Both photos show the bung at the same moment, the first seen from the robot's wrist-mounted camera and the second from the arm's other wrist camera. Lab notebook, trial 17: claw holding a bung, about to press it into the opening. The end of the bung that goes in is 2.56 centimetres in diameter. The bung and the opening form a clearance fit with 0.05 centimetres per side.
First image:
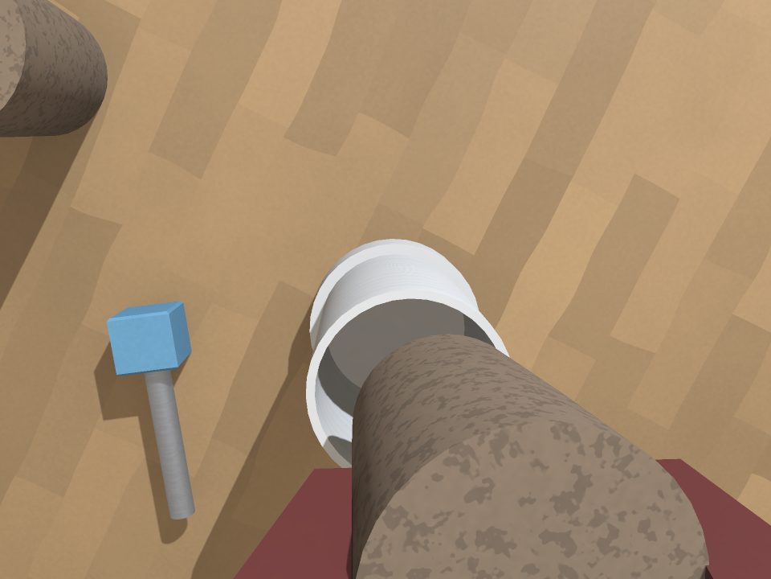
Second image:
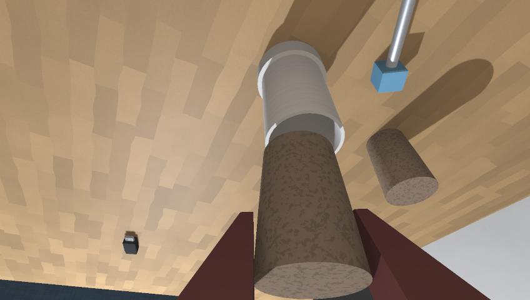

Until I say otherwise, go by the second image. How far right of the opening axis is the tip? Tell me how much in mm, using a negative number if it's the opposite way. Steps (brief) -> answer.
Tip at (298,156), opening at (304,142)
Gap along the axis ≈ 8.5 mm
Pushed straight in, it lands at (295,139)
Its miss has a component of 8.7 px left
Scale that way ≈ 2.77 px/mm
Offset = 8.7 / 2.77 = 3.1 mm
Answer: -3.1

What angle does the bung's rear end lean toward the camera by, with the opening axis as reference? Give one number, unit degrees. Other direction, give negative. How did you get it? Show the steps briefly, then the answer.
If it were straight, the bung would be seen about 48° from end-on
It's seen about 48° from end-on
Its rear end leans 48 - 48 = 0°
Answer: 0

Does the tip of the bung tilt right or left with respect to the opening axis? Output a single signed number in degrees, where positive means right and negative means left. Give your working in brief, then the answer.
Tip at (298,156)
30 mm back along its center line: (306,242)
If it were straight, that would be at (313,241)
The difference has a component of 6.7 px left
At about 3.92 px/mm, that's 6.7 / 3.92 = 1.7 mm
Its rear end leans asin(1.7 / 30) = 3° that way, so its tip points right
Answer: 3

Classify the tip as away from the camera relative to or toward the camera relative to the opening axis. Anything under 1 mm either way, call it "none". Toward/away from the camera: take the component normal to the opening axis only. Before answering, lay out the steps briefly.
The second image: tip at (298,156), opening at (304,142)
The first image: tip at (444,424), opening at (410,393)
Let g be the gap along the axis, d the offset away from the second image's camera, and s the offset to the right in the second image
s ≈ -3.1 mm
In the second image it looks 4.2 mm out along the axis: 0.71 g + 0.71 d + 0.02 s = 4.2
In the first image it looks 4.9 mm out along the axis: 0.31 g - 0.95 d + 0.03 s = 4.9
Solving: g = 8.5 mm, d = -2.5 mm
Answer: toward
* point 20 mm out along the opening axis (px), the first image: (424,447)
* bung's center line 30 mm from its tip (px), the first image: (503,536)
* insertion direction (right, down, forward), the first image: [-0.04, -0.16, 0.99]
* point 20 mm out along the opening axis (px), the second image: (314,186)
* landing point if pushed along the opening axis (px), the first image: (437,403)

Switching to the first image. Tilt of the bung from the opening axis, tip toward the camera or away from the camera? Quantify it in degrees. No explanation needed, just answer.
0°
